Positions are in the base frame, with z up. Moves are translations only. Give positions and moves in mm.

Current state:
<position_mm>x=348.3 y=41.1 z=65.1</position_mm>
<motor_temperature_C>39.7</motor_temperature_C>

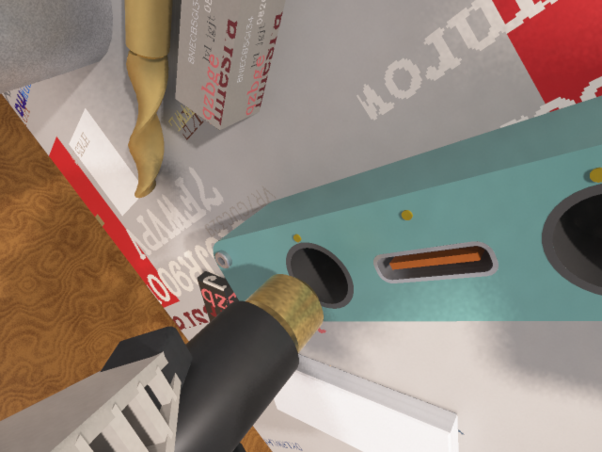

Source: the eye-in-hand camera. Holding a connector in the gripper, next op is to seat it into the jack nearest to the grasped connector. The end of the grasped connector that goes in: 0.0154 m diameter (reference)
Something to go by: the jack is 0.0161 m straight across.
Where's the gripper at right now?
x=348.3 y=41.1 z=65.1
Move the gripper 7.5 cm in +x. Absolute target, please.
x=423.3 y=41.1 z=65.1
